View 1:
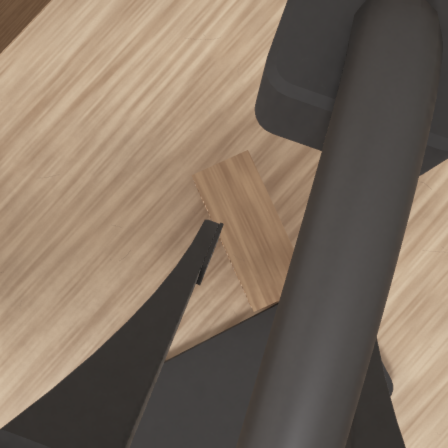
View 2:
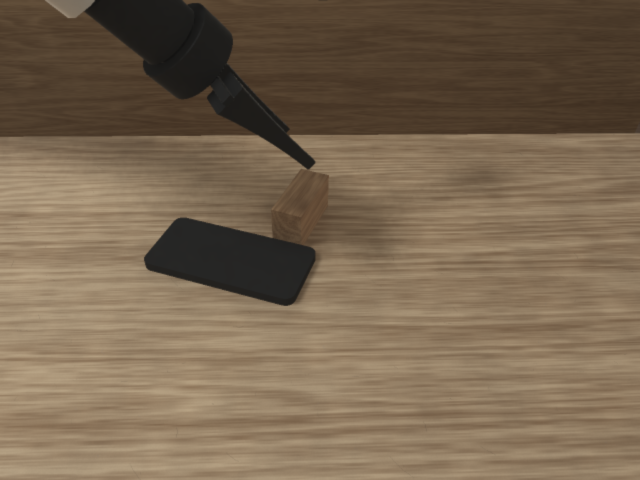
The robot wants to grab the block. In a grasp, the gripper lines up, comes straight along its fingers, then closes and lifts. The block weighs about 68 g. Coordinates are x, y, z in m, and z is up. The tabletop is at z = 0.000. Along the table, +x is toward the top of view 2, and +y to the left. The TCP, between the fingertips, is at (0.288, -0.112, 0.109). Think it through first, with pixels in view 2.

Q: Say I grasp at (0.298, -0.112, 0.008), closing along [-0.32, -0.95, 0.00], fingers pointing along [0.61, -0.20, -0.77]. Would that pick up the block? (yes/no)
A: Open fingertips: (273, 216) and (323, 227)
Their height above the table: 0.008 m
Way in: clear.
The fingers overlap it by 0.046 m from their tips.
Width at the pads: 0.033 m
Once gripped, the pads press on it head-on.
Weight: about 68 g
Center of mass: (301, 207)
The pads can hold that.
Answer: yes
